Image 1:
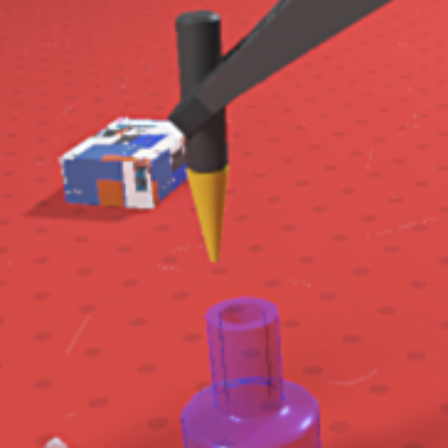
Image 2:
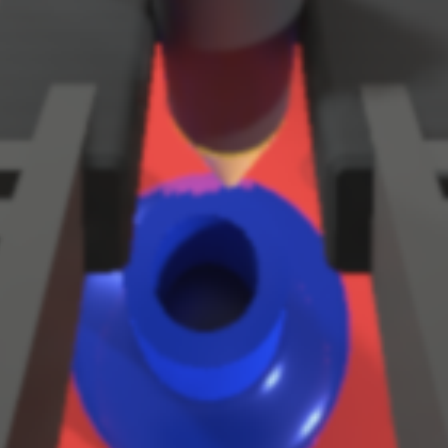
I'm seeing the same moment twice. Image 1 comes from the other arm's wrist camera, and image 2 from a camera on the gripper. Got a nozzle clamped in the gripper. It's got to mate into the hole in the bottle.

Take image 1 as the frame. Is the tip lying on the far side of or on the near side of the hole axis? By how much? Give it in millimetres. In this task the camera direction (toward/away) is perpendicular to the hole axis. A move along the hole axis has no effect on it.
4 mm to the far side
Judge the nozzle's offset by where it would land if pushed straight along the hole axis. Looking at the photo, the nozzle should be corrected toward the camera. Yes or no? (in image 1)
Yes
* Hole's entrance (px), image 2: [205, 271]
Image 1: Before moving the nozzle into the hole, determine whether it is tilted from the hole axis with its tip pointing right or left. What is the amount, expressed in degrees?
0°
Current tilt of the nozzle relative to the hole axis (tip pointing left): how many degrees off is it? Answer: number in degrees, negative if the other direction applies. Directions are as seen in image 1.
0
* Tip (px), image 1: [215, 260]
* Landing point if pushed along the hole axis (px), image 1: [219, 308]
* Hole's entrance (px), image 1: [242, 313]
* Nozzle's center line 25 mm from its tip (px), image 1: [207, 161]
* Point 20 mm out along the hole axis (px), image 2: [202, 223]
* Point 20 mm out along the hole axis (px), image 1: [236, 237]
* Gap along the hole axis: 13 mm
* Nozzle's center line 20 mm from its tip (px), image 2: [228, 109]
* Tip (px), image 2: [229, 175]
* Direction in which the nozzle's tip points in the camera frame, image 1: [0.01, 0.86, 0.50]
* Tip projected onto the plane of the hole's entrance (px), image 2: [228, 209]
